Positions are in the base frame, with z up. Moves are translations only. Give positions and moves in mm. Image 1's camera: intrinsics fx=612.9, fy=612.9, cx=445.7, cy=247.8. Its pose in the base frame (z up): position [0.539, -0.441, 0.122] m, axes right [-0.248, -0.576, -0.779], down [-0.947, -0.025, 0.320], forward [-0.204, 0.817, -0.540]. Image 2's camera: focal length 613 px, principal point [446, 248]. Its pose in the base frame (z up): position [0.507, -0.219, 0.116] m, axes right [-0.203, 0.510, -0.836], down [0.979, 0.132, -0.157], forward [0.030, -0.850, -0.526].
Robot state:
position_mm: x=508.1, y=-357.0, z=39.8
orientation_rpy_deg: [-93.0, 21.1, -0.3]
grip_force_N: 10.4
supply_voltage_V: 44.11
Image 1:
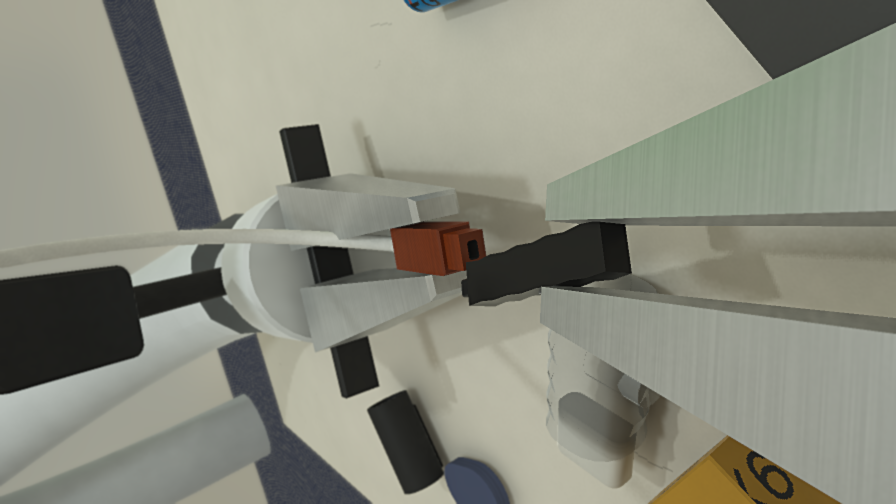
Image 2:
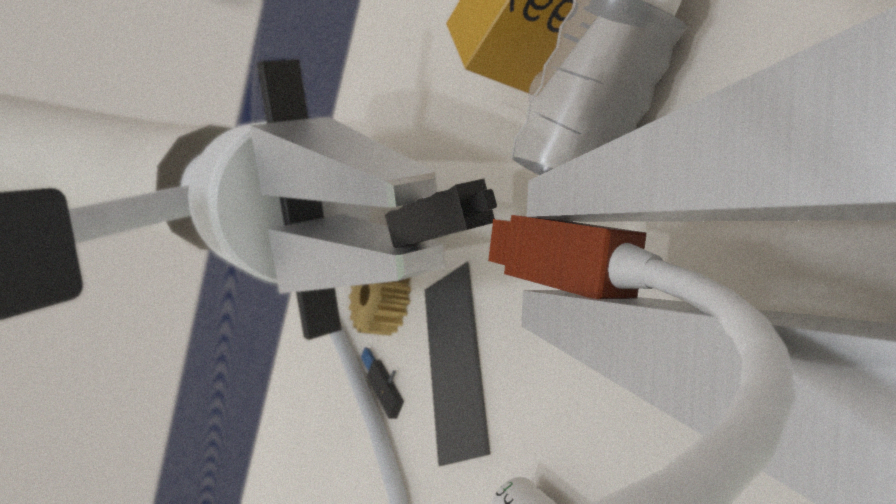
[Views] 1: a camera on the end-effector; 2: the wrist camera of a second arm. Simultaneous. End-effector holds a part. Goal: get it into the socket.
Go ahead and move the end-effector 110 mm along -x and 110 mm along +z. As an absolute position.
x=398.1, y=-357.0, z=149.8
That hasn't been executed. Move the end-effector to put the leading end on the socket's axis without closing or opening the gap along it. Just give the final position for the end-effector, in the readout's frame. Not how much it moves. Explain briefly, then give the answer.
Now at x=508.1, y=-357.0, z=39.8
Move by x=8.0, y=-0.3, z=-5.3
x: 508.1 + 8.0 = 516.1
y: -357.0 - 0.3 = -357.3
z: 39.8 - 5.3 = 34.5
Final answer: x=516.1, y=-357.3, z=34.5
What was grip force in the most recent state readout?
10.4 N
